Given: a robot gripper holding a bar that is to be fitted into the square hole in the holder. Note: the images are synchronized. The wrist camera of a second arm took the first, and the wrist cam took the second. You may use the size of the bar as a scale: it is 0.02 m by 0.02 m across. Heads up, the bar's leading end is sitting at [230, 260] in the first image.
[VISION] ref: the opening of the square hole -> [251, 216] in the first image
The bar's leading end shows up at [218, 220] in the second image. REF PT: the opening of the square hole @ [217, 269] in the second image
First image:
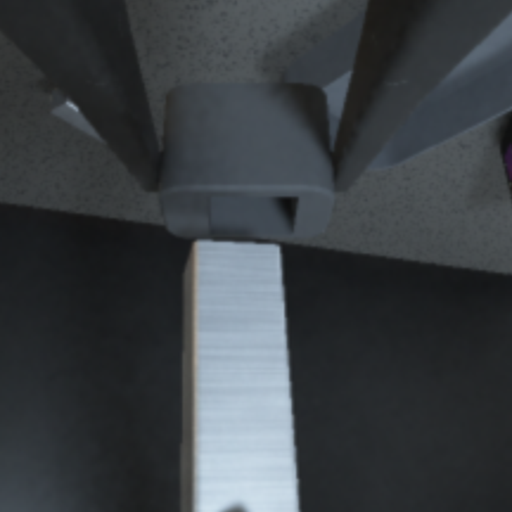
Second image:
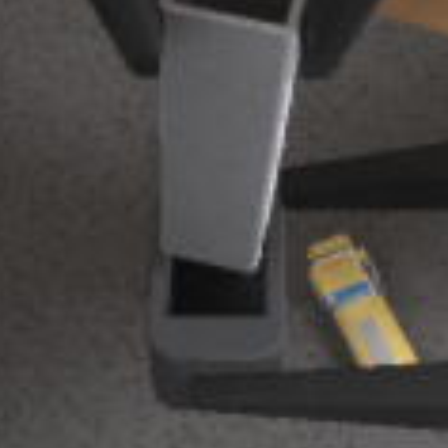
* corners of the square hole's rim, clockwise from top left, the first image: [205, 196], [298, 196], [293, 234], [210, 234]
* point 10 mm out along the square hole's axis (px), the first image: [252, 254]
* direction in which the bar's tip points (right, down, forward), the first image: [-0.04, -0.85, 0.53]
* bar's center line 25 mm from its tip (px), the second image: [224, 158]
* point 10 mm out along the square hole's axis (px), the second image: [217, 246]
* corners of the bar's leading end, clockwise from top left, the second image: [183, 169], [274, 189], [255, 274], [159, 252]
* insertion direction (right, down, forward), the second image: [-0.02, 0.63, 0.78]
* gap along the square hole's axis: 11.7 mm
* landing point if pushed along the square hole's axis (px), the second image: [218, 247]
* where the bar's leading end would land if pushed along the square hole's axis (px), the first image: [230, 216]

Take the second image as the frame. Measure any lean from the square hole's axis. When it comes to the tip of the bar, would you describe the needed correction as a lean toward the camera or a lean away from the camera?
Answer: Toward

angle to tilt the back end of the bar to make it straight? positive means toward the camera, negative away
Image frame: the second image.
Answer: -2°

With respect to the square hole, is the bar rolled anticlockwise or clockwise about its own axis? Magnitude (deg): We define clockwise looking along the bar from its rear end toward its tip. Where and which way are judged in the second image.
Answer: 12° clockwise

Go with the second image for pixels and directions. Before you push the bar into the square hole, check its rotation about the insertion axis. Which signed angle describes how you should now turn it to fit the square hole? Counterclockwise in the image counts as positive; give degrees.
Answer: +12°

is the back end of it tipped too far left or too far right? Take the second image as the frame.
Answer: right

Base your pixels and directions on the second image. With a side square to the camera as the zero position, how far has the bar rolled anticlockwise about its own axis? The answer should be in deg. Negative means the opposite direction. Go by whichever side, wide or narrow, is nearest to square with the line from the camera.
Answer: -9

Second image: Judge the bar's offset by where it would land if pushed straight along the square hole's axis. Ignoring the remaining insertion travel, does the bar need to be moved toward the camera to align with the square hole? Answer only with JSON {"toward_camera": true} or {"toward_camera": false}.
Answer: {"toward_camera": true}

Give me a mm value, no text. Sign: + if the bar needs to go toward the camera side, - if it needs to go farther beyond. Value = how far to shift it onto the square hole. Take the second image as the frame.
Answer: 5.2

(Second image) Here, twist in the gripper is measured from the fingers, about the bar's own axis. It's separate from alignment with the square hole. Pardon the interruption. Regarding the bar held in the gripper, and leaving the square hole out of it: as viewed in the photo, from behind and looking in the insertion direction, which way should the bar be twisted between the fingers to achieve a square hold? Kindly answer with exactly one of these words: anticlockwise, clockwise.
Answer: anticlockwise

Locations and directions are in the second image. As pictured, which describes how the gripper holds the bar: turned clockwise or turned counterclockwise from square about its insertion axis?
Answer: It's held turned clockwise from square.
